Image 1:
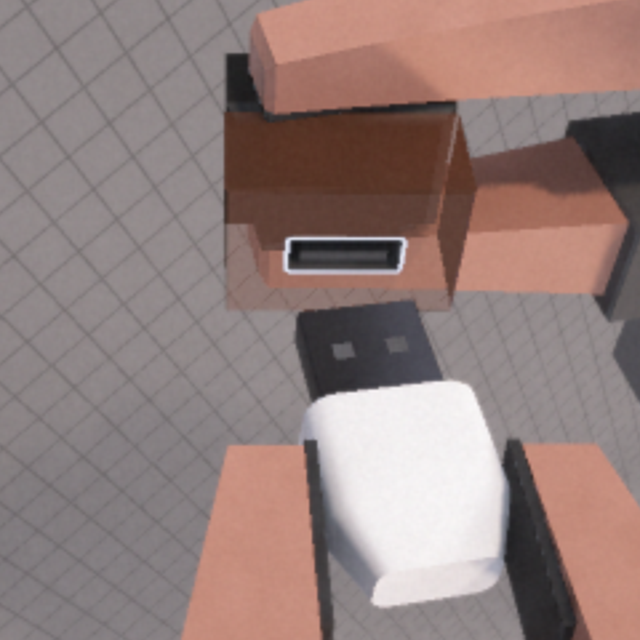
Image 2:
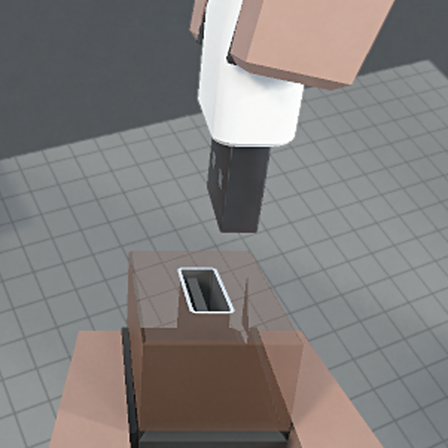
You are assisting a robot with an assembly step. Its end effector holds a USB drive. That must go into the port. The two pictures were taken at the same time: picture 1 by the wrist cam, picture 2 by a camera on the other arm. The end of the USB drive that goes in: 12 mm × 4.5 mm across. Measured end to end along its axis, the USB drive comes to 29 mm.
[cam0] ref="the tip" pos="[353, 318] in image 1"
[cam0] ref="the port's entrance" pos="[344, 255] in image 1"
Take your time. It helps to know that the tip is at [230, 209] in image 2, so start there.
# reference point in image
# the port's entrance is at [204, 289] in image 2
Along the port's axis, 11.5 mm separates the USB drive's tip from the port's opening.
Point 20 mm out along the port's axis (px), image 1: [359, 401]
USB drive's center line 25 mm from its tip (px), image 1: [423, 536]
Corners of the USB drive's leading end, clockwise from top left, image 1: [296, 310], [414, 297], [407, 327], [293, 339]
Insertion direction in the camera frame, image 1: [-0.02, -0.73, 0.68]
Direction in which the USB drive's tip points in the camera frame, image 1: [-0.19, -0.73, 0.66]
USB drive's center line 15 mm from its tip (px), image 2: [245, 95]
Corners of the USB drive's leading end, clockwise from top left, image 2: [206, 187], [239, 187], [257, 234], [219, 234]
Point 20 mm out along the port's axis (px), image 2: [216, 143]
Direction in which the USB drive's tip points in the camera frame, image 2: [0.01, 0.83, 0.55]
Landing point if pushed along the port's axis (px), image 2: [222, 288]
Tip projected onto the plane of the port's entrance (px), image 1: [345, 239]

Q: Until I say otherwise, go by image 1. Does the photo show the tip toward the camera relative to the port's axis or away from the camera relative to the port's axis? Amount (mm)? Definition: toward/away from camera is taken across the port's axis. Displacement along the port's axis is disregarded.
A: Toward, 2.4 mm

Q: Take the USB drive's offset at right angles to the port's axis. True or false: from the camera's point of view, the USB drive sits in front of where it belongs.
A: True

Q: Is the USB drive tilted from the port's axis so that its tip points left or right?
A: Left

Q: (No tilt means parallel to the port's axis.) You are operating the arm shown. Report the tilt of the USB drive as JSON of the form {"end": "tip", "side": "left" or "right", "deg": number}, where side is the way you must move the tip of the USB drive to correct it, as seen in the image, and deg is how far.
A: {"end": "tip", "side": "right", "deg": 9.2}

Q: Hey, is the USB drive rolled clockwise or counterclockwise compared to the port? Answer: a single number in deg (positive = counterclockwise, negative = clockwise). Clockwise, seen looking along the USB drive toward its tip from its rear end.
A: -1.5

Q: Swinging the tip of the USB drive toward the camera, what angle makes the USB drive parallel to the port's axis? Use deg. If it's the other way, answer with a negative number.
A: -2.1

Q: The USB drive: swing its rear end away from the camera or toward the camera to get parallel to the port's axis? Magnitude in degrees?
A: Toward, 2.1°

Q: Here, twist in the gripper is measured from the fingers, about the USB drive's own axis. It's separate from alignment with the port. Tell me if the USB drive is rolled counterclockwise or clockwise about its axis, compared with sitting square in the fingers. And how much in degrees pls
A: Clockwise, 1.5°

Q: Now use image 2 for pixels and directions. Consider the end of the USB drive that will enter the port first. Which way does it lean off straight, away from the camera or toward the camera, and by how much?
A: Away from the camera, 9.4°
